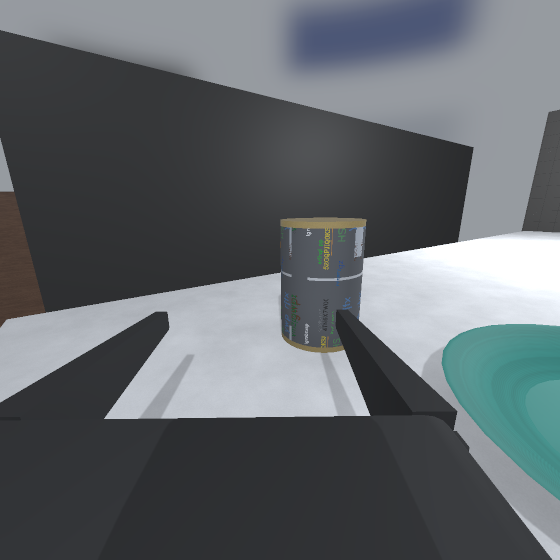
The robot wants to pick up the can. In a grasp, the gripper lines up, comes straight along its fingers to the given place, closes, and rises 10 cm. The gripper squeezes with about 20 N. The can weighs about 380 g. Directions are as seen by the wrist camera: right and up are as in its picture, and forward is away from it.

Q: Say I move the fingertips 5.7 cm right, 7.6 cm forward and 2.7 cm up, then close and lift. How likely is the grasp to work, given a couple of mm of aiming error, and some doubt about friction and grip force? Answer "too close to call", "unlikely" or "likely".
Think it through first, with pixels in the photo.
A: Open fingertips: (267, 277) and (381, 276)
Their height above the table: 6.0 cm
Way in: clear.
The fingers overlap it by 2.8 cm from their tips.
Width at the pads: 7.1 cm
Once gripped, the pads press on it about 15° from head-on.
Weight: about 380 g
Center of mass: (320, 279)
The pads can hold that.
Answer: likely

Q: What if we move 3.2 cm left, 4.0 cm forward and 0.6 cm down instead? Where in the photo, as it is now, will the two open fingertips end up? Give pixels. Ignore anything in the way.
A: (147, 320) and (282, 318)

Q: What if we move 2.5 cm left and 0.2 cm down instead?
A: (128, 323) and (295, 321)
